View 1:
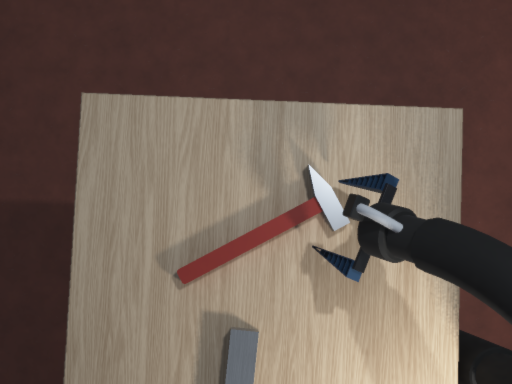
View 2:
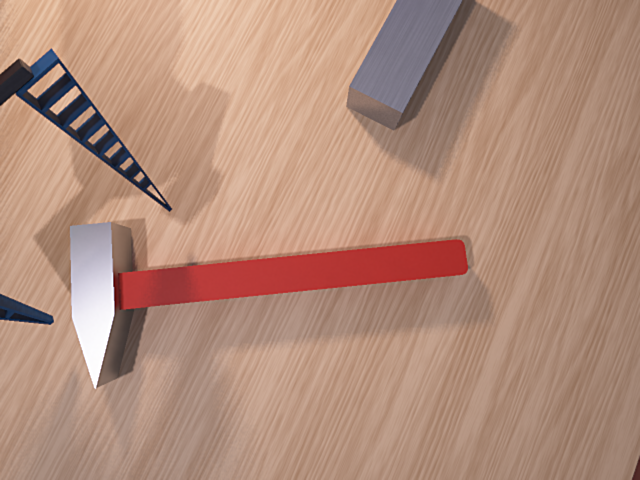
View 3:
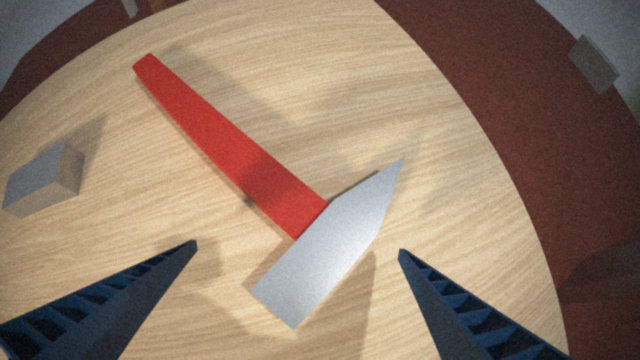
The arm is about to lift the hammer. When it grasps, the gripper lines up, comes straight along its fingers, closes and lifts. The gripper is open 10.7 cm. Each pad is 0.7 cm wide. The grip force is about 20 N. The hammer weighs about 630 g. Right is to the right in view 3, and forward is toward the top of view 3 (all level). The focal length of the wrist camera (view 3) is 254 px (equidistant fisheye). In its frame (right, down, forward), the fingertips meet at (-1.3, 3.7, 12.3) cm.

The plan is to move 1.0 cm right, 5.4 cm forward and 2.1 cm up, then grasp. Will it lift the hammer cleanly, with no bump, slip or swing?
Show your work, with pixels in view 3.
Open fingertips: (214, 137) and (416, 142)
Their height above the table: 4.5 cm
Way in: clear.
Between the pads: nothing. They close 2.6 cm to the side of it.
Answer: No.

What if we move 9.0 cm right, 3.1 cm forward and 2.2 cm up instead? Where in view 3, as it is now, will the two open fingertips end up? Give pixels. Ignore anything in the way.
(370, 176) and (533, 182)

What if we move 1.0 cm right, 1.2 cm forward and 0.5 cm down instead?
(219, 226) and (411, 232)

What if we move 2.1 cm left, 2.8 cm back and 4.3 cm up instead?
(109, 285) and (382, 321)

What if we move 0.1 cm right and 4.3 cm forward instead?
(209, 174) and (392, 179)

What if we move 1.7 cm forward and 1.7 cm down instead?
(212, 222) and (387, 229)

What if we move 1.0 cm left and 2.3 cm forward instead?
(187, 205) and (377, 213)

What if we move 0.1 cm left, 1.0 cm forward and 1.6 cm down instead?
(208, 233) and (386, 240)
